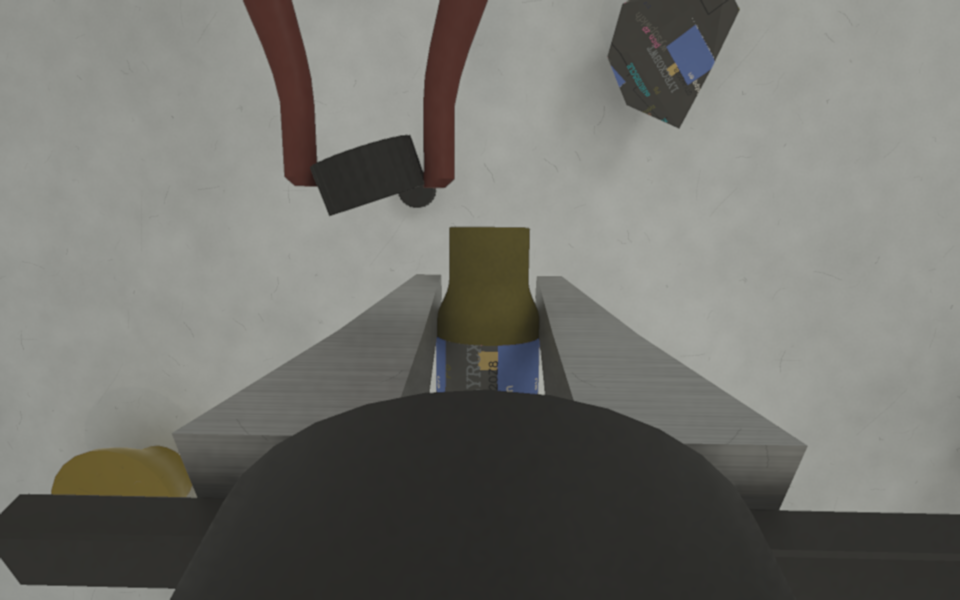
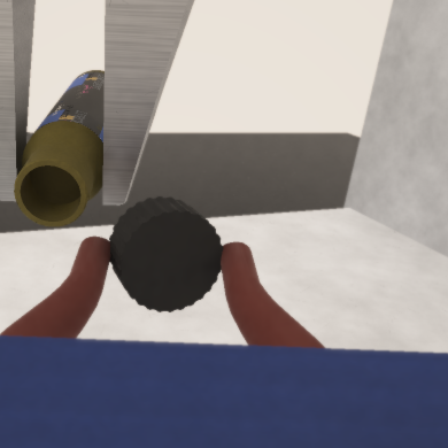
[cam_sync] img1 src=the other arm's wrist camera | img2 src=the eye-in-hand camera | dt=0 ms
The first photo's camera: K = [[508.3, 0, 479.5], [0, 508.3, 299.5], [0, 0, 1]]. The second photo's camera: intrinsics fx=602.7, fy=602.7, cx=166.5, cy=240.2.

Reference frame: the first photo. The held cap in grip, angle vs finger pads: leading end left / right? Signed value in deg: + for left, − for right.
-19
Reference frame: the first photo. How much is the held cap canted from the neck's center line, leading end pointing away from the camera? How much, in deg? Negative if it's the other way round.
4
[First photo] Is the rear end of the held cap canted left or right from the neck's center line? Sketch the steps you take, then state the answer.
Leading end at [378, 199]
10 mm back along its center line: [363, 156]
If it were straight, that would be at [378, 155]
The difference has a component of 14.8 px left
At about 4.48 px/mm, that's 14.8 / 4.48 = 3.3 mm
Its rear end leans asin(3.3 / 10) = 19° that way, so its leading end points right
Final answer: left
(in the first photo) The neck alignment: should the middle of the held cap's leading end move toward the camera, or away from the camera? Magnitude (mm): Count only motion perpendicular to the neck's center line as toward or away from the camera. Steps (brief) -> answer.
The first photo: leading end at [378, 199], neck at [489, 226]
The second photo: leading end at [157, 245], neck at [50, 194]
Let g be the gap along the axis, d the offset away from the first photo's camera, and s the offset to the right in the first photo
s ≈ -24.4 mm
In the first photo it looks 5.8 mm out along the axis: 1.0 g = 5.8
In the second photo it looks -0.6 mm out along the axis: 0.42 g + 0.76 d + 0.5 s = -0.6
Solving: g = 5.8 mm, d = 12.1 mm
Final answer: toward, 12.1 mm
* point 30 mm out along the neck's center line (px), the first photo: [491, 78]
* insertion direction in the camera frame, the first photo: [-0.01, 0.99, 0.14]
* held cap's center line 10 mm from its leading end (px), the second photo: [171, 260]
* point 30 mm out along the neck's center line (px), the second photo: [20, 253]
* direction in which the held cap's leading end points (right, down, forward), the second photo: [-0.31, -0.33, 0.89]
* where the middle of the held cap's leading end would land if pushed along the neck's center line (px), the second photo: [158, 234]
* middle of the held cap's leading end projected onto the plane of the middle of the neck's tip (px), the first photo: [379, 225]
